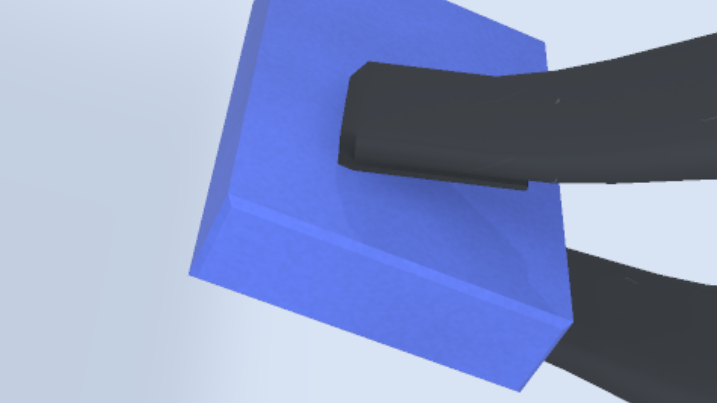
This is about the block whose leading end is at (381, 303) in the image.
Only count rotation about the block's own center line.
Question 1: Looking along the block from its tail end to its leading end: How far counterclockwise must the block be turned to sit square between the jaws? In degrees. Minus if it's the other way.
-19
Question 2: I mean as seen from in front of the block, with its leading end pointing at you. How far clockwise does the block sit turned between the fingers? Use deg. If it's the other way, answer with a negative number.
+19
